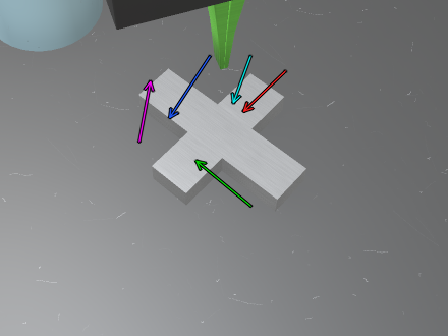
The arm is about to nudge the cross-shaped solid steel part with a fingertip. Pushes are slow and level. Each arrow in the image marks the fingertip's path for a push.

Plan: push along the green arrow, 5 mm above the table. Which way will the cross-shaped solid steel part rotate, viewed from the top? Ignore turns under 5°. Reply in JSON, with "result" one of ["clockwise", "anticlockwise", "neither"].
{"result": "clockwise"}
